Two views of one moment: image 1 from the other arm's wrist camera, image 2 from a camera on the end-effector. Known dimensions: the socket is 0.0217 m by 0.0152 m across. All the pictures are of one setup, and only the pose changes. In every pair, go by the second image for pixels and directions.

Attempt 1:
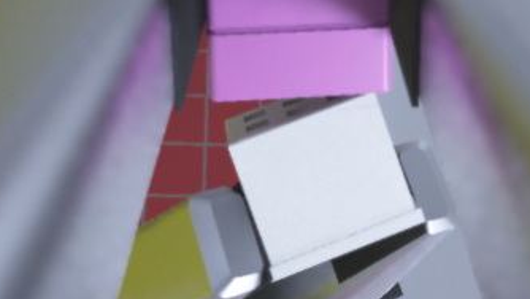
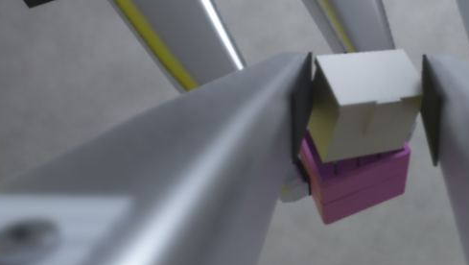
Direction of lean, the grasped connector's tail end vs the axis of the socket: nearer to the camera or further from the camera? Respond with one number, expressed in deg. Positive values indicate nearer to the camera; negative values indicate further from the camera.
-11.1

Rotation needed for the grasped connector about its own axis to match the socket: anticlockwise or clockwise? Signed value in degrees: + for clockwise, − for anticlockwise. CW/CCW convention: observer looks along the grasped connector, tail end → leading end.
-1.4
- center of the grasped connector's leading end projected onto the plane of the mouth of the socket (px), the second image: [352, 141]
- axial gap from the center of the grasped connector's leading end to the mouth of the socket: 3.8 mm

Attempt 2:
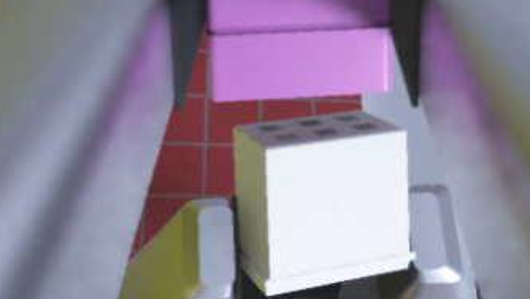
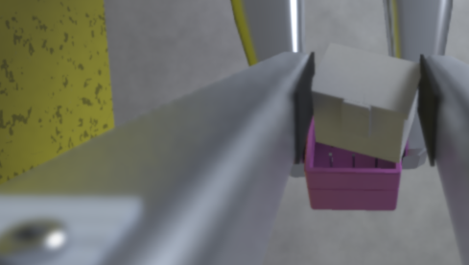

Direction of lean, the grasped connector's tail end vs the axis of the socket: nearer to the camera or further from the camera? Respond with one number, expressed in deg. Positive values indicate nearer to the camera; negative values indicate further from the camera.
-5.1

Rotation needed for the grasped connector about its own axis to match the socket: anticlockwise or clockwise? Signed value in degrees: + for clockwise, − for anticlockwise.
-16.0
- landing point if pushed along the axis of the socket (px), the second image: [365, 144]
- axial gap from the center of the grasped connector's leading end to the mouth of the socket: 7.5 mm
